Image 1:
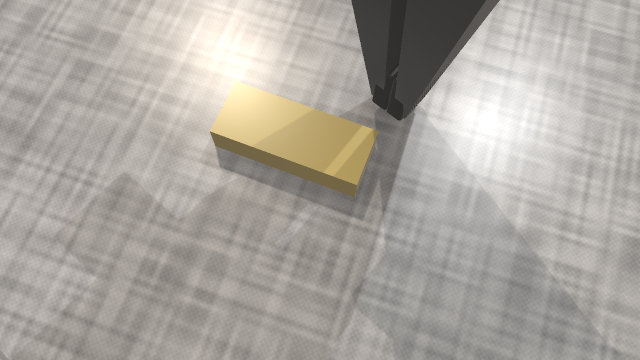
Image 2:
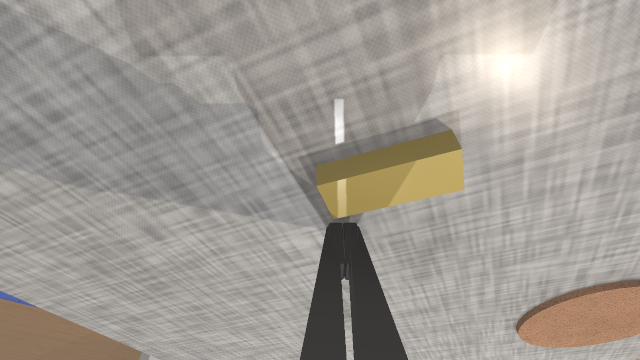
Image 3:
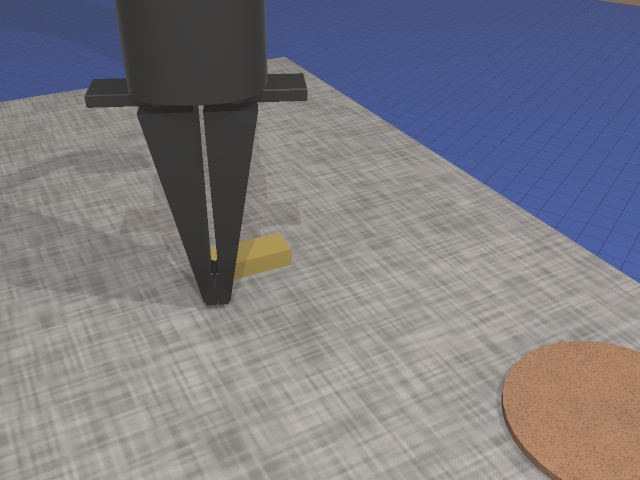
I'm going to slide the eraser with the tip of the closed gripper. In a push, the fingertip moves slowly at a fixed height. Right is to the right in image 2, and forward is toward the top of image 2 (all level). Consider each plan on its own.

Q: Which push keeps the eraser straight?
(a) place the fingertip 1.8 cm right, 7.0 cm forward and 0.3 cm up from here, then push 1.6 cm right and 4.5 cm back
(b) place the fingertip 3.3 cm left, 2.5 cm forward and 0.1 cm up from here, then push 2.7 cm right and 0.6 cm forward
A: (b)
